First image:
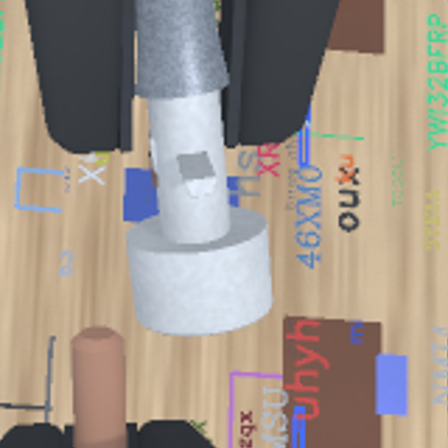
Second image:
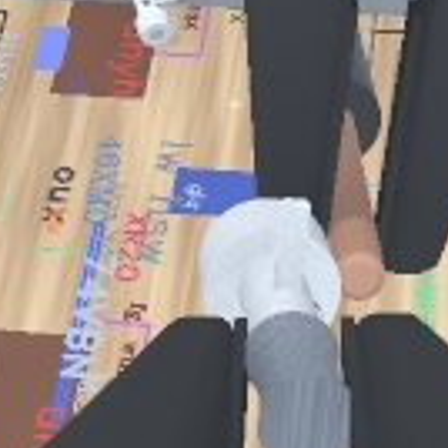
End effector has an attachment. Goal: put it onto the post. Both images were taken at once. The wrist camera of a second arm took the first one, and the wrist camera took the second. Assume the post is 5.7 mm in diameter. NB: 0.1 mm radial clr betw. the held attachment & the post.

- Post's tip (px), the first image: (97, 332)
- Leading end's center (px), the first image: (203, 309)
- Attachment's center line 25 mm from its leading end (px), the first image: (179, 58)
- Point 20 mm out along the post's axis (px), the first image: (92, 142)
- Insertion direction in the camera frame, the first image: [0.04, 0.91, 0.42]
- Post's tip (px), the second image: (359, 280)
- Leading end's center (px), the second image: (263, 259)
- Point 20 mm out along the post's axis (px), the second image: (374, 366)
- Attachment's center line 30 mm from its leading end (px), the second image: (301, 395)
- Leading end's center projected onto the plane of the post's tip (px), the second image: (263, 246)
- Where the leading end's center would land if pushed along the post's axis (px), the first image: (203, 340)
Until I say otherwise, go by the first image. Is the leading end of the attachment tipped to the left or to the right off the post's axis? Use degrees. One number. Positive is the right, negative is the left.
+5.7
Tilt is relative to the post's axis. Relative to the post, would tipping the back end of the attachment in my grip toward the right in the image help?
Yes
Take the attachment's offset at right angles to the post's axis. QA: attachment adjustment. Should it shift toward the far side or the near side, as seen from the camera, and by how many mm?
Far side, 3 mm
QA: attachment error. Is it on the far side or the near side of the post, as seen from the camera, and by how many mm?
Near side, 3 mm
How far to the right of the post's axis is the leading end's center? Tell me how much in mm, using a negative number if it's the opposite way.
+11
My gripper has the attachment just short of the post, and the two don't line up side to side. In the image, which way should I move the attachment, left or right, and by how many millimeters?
Left, 11 mm
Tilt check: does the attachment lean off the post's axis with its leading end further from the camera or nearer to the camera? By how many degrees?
Further, 1.2°
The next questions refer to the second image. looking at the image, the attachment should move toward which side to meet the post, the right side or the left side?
the right side
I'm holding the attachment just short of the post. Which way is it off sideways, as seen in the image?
Left.
